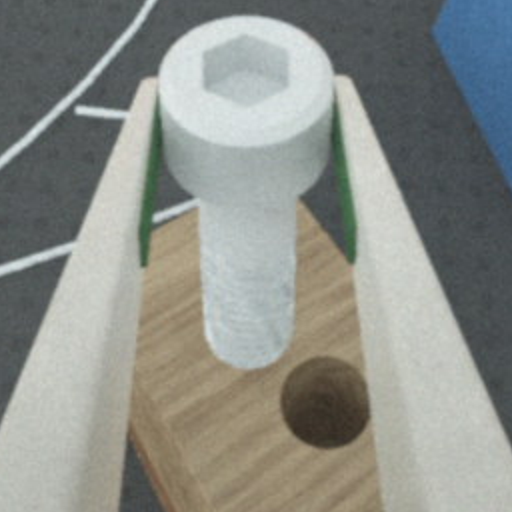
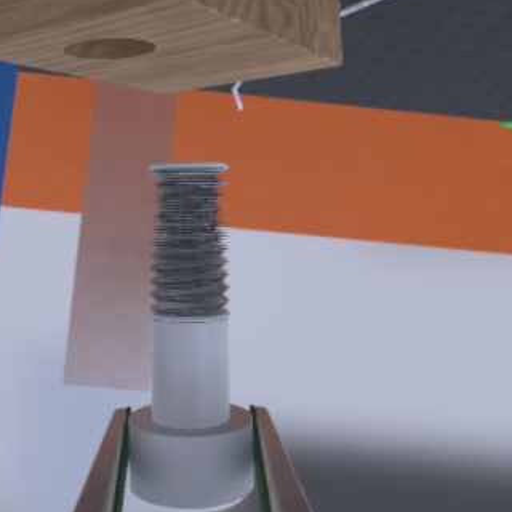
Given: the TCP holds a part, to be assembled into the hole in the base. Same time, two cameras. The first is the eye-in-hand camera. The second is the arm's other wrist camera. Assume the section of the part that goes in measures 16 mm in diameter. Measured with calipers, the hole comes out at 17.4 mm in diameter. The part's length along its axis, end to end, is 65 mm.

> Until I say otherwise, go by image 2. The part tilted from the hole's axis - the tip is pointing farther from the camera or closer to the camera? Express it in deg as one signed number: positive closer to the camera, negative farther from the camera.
+1.6

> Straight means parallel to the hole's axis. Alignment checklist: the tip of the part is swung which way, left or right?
right

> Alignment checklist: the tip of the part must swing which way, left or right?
left

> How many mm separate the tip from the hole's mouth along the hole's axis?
22 mm

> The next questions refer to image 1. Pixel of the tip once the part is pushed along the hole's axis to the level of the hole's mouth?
(254, 389)

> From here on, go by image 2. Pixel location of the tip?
(188, 163)

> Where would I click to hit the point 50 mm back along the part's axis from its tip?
(190, 416)

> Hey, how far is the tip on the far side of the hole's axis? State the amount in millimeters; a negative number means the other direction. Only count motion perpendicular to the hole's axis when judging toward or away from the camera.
+2

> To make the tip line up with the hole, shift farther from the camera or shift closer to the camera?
closer

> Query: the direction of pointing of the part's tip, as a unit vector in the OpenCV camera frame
[-0.01, -1.00, -0.08]

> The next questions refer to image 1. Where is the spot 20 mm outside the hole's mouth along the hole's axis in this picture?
(324, 345)

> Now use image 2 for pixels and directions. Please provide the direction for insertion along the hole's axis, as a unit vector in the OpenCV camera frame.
[-0.06, -1.00, -0.06]

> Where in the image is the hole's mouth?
(110, 49)

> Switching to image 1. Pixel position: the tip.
(248, 327)

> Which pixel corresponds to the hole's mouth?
(325, 400)

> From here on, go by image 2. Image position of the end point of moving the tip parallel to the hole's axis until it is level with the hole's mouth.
(181, 48)

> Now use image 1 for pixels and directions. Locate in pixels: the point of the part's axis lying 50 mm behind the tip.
(246, 140)

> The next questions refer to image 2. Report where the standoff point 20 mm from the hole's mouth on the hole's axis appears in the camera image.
(117, 156)

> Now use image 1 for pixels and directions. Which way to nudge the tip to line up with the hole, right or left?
right

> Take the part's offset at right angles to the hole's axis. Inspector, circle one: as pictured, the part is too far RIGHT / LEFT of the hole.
Left
